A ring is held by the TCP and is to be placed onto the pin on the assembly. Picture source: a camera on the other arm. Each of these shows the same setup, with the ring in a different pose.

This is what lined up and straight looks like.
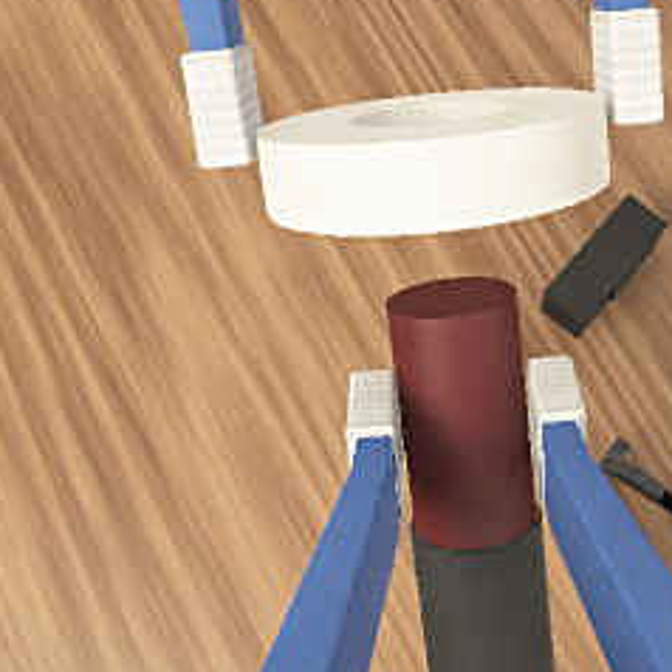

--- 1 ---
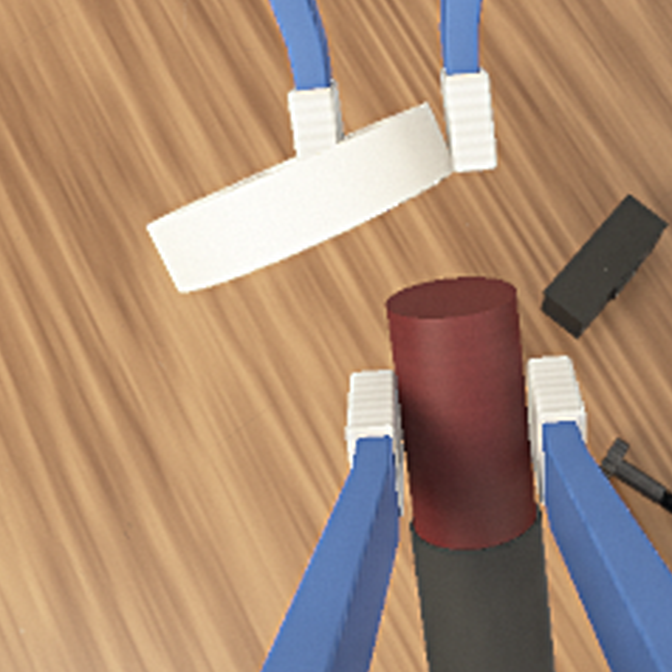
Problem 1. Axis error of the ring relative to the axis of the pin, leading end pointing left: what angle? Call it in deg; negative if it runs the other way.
-17
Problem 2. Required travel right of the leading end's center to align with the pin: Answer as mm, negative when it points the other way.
+21.8
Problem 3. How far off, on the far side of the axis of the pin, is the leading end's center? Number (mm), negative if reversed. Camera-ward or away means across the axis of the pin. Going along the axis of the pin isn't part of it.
+24.8
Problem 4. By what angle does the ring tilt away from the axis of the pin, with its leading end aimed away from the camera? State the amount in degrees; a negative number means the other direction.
-6
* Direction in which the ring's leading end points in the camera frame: [0.39, 0.90, 0.20]
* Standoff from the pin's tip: 9.4 mm

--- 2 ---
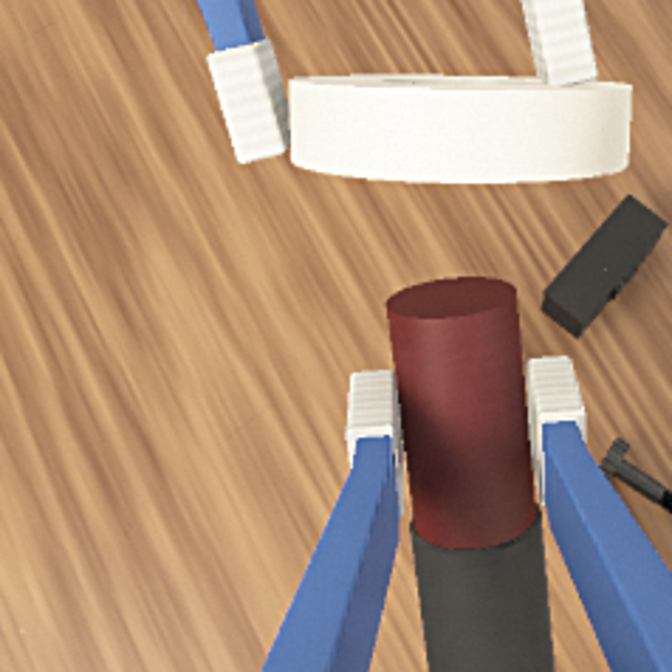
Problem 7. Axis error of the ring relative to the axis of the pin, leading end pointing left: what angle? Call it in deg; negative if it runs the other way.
+6
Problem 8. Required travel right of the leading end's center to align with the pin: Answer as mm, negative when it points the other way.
-4.0
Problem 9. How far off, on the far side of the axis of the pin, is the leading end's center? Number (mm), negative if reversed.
+4.2
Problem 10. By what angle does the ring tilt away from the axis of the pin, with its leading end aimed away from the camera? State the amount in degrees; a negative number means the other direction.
-3
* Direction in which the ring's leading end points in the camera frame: [-0.02, 0.98, 0.22]
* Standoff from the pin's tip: 22.6 mm

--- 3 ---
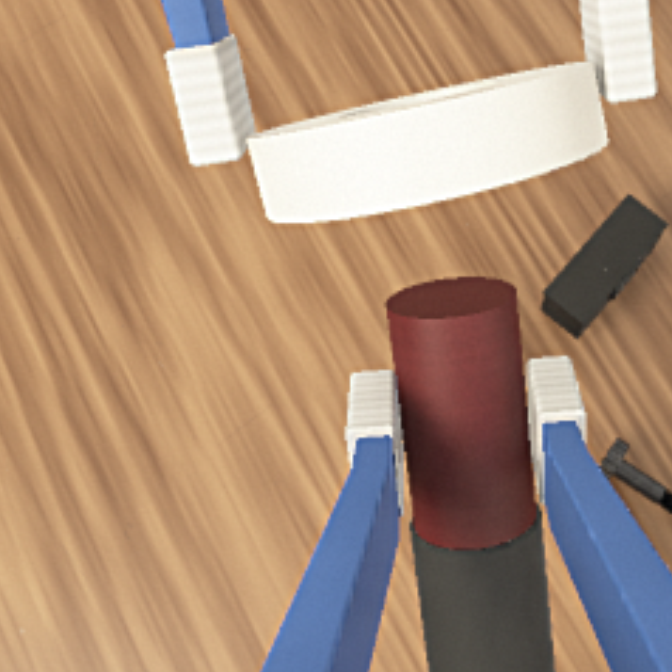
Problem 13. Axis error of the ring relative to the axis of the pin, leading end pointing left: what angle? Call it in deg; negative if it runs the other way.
-7
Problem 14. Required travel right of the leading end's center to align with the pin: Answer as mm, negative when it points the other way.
0.0
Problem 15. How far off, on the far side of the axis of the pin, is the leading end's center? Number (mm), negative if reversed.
-1.9
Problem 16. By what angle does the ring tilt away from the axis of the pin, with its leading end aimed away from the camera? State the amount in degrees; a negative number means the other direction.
-4
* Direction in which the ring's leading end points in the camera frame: [0.21, 0.95, 0.21]
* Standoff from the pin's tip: 21.1 mm

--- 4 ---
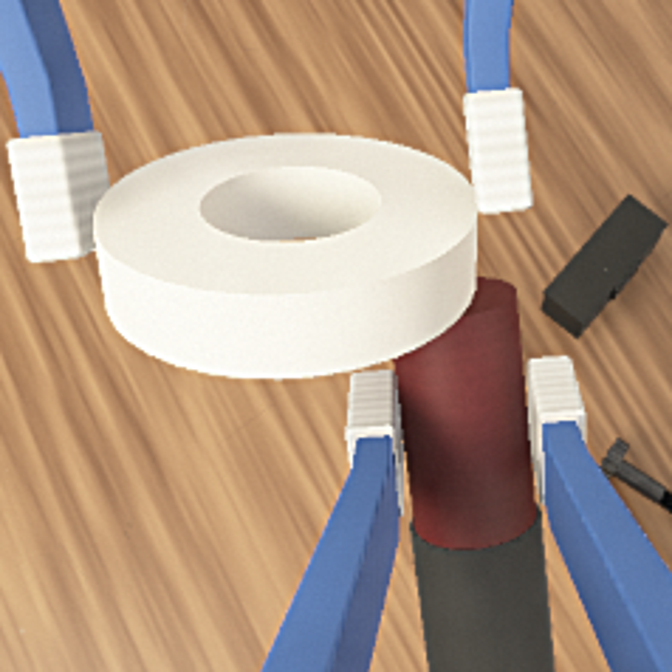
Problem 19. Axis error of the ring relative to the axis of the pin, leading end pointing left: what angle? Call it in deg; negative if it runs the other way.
+5
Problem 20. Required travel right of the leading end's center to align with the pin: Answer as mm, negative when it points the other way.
+24.6
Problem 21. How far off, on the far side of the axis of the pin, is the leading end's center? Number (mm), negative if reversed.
-9.8
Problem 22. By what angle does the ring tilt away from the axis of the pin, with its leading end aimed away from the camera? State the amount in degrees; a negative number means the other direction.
+13
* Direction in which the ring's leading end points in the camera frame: [-0.04, 0.88, 0.48]
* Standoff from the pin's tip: 9.5 mm

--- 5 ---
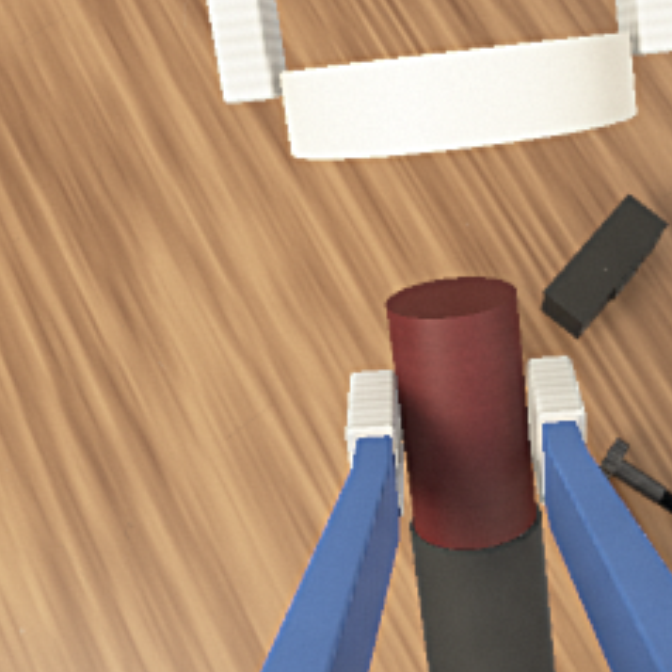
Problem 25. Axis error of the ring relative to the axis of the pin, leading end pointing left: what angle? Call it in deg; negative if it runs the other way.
-1
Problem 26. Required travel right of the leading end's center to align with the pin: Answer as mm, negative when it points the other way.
-5.1
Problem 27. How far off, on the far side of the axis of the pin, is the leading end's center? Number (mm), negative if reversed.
+0.9
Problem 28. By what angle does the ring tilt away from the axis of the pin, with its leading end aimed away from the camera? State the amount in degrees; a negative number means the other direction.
-4
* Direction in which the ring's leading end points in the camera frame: [0.11, 0.97, 0.21]
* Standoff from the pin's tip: 27.6 mm

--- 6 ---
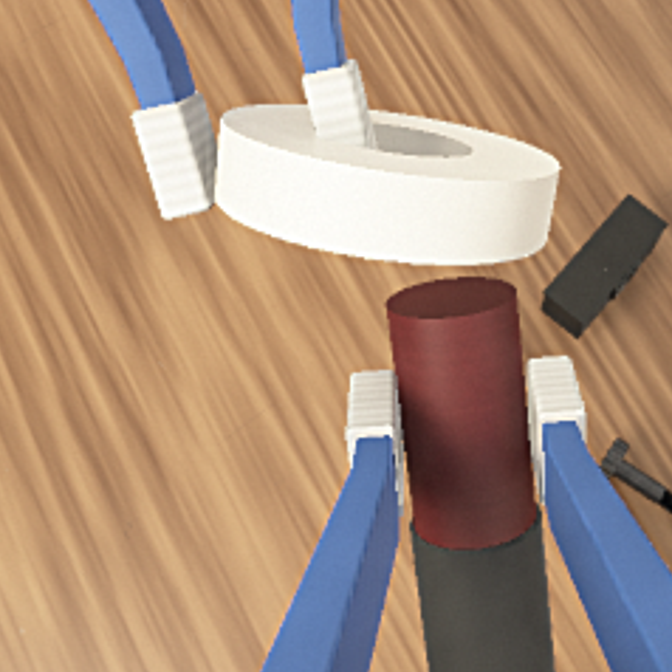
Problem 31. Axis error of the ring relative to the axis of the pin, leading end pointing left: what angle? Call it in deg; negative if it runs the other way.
+14
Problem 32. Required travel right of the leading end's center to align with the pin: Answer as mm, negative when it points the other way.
+9.7
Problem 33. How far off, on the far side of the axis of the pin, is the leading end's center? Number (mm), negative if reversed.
+5.2
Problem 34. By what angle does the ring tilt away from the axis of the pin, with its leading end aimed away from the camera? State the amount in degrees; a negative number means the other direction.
+2
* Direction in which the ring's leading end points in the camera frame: [-0.16, 0.95, 0.28]
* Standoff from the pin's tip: 14.6 mm

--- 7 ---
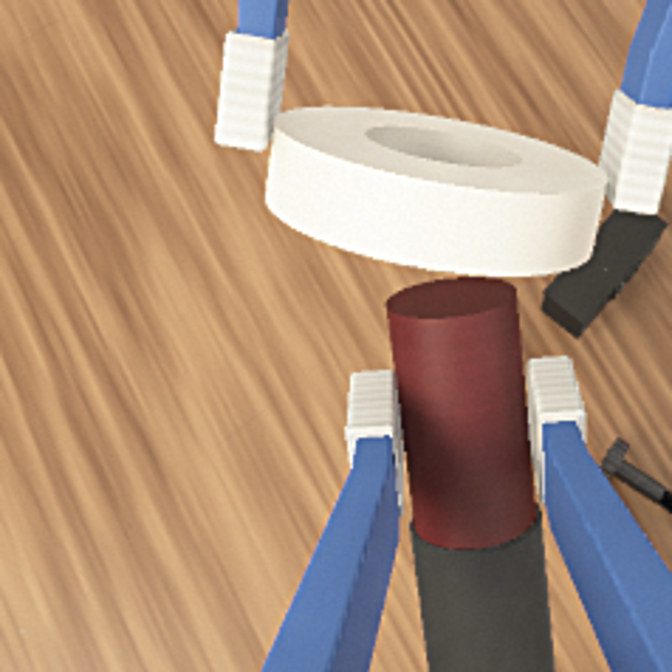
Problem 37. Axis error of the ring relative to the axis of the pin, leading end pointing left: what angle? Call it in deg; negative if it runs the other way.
+16
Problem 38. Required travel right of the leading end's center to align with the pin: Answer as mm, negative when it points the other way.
+2.0
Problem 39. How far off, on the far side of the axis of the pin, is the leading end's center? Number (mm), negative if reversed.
+5.0
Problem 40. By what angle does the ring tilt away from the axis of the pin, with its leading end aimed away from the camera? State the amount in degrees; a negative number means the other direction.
+2
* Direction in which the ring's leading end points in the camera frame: [-0.18, 0.94, 0.29]
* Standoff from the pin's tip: 12.6 mm
